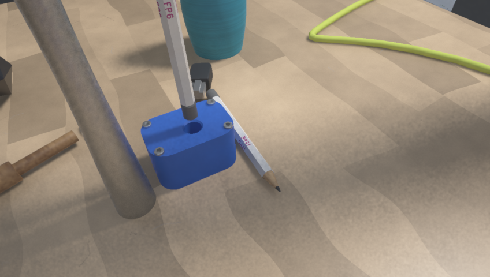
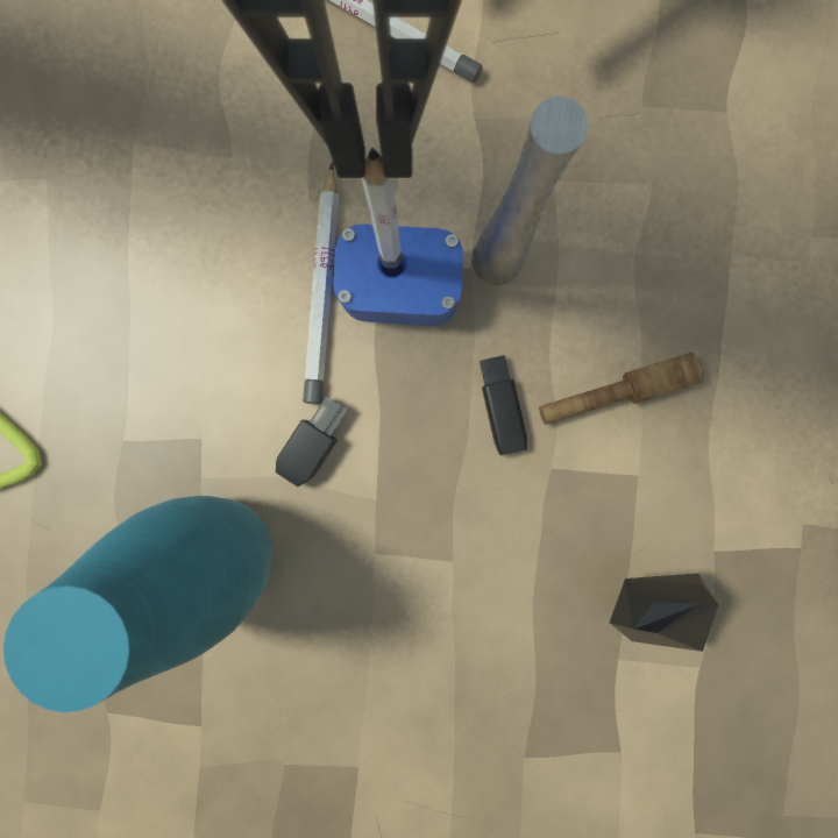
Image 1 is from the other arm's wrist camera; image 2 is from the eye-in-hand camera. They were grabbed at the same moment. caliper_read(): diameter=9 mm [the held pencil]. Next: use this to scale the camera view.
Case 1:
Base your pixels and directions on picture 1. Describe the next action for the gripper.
It's lined up and straight, so guide it straight in.
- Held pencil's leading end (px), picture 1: [190, 116]
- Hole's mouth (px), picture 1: [192, 126]
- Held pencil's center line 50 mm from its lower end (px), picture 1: [175, 42]
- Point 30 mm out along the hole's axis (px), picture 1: [184, 88]
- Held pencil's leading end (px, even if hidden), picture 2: [391, 258]
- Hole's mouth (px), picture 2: [392, 263]
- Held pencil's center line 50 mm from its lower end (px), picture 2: [385, 224]
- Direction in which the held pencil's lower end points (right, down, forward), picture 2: [0.00, 0.00, 1.00]
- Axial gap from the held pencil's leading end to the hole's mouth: 8.5 mm
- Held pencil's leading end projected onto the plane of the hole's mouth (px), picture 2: [392, 263]
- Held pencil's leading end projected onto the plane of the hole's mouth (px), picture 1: [193, 126]
